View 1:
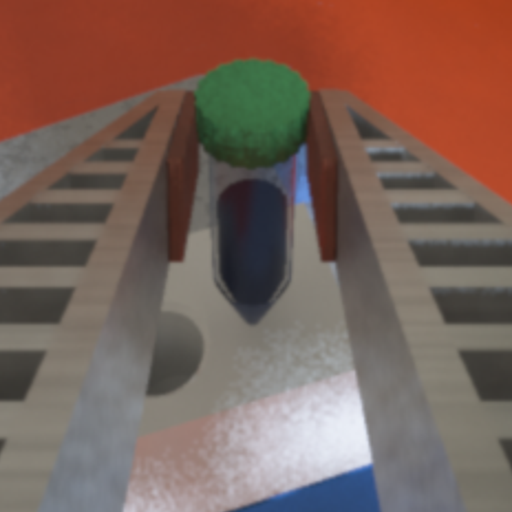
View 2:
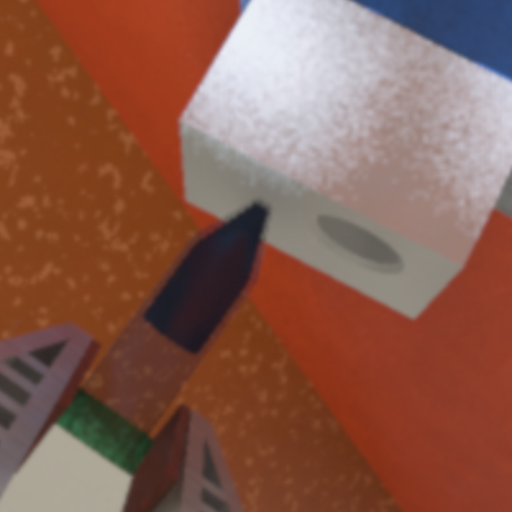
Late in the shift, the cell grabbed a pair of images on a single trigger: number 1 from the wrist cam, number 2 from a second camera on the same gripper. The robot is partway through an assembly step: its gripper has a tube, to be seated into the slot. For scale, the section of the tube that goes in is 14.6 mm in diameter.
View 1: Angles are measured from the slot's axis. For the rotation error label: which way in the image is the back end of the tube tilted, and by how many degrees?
Right, 6°

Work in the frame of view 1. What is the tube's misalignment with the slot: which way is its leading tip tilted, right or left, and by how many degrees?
Left, 6 degrees

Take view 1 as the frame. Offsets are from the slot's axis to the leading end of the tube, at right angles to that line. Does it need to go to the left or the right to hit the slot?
left

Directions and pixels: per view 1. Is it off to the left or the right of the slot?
right
